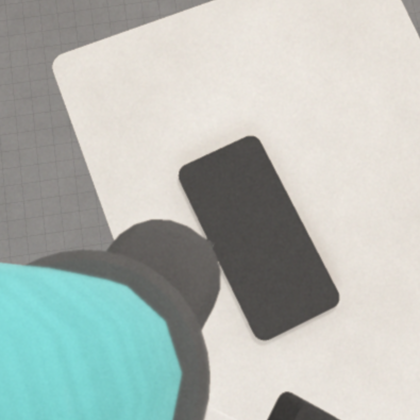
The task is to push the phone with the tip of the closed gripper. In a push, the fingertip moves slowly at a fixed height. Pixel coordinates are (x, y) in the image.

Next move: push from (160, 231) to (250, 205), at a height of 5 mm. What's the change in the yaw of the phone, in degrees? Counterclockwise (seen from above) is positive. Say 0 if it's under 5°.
-32

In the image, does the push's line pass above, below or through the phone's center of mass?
Above it

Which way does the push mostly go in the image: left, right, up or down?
right
